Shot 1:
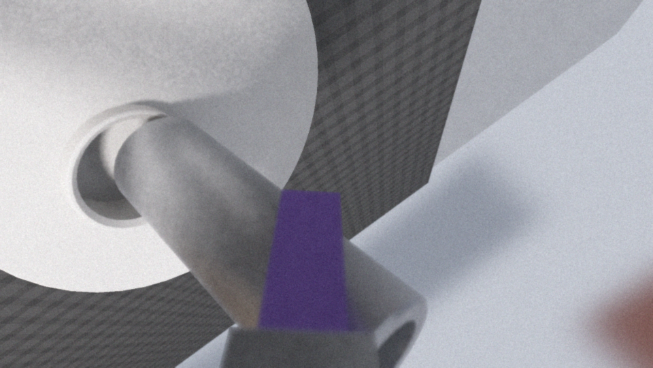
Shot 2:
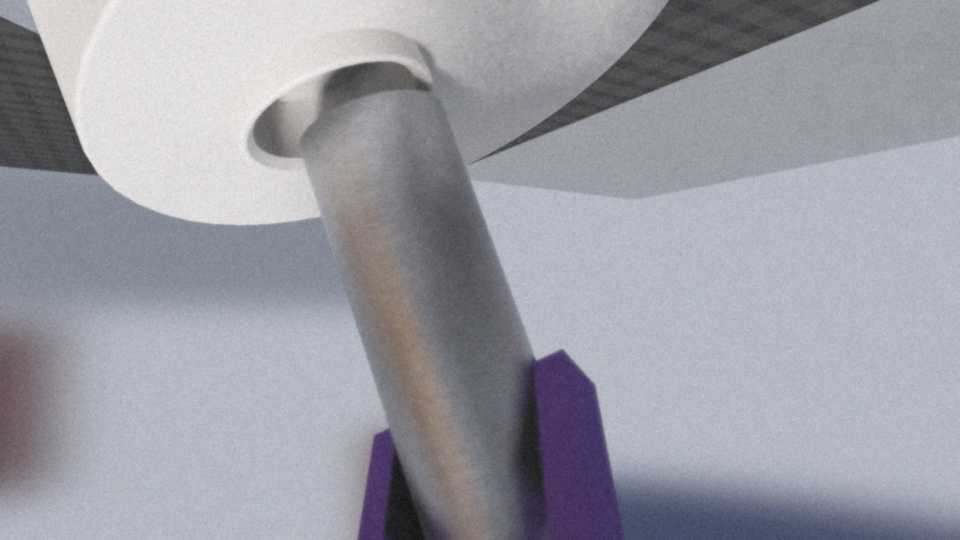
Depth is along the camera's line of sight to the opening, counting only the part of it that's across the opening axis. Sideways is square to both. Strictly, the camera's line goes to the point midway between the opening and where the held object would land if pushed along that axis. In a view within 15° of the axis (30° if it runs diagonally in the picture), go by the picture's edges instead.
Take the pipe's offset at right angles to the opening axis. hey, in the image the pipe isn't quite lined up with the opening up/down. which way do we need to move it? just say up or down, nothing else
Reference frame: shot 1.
down
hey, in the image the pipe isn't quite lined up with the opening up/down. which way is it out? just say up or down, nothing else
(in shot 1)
up
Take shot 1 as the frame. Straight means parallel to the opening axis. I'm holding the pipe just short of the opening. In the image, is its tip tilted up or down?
Up
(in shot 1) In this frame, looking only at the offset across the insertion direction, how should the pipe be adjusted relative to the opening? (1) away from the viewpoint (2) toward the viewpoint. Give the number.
2
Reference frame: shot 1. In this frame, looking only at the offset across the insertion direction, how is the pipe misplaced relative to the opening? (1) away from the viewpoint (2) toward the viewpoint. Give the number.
1
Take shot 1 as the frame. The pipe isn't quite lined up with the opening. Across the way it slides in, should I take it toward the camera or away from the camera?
toward
